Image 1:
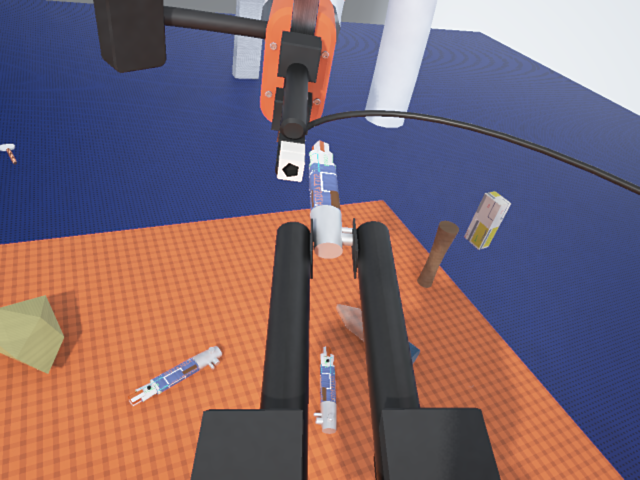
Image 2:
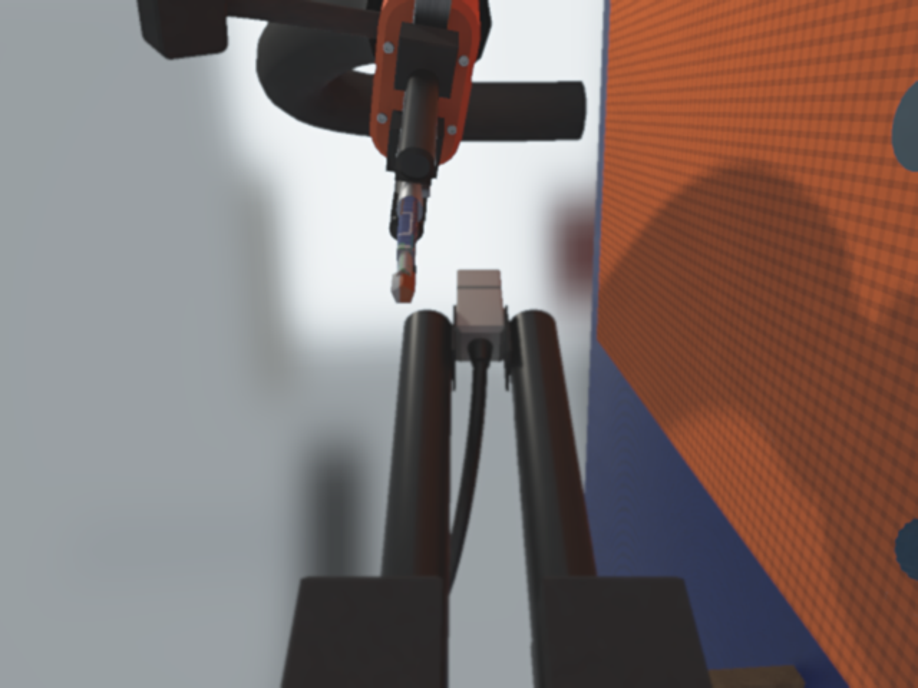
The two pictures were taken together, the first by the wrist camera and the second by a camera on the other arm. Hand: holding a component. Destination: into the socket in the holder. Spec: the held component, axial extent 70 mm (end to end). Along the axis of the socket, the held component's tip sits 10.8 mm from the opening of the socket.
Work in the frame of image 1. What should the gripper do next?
Shift the component 14 mm left and 20 mm to the far side. Then guide it straight in.
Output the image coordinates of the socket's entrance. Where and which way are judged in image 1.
(290, 170)
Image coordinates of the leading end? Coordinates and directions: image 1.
(320, 147)
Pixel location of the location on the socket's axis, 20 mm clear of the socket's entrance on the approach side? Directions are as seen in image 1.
(289, 193)
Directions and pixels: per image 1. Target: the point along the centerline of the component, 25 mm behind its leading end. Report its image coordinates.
(323, 178)
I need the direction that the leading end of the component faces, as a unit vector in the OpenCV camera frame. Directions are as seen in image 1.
[-0.04, -0.66, 0.75]
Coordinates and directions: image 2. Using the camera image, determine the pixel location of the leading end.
(403, 295)
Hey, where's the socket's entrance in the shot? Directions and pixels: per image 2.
(478, 287)
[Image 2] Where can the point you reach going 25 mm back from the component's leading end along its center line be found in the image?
(406, 249)
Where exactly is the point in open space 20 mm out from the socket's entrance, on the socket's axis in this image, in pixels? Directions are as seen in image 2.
(476, 245)
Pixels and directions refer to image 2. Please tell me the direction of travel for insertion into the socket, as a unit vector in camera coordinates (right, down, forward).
[0.00, 0.68, -0.73]
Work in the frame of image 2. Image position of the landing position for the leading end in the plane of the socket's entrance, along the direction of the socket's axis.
(400, 319)
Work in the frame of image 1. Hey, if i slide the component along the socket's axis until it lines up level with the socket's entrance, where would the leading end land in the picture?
(320, 135)
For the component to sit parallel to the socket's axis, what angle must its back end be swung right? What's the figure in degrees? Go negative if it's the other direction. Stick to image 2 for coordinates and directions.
1
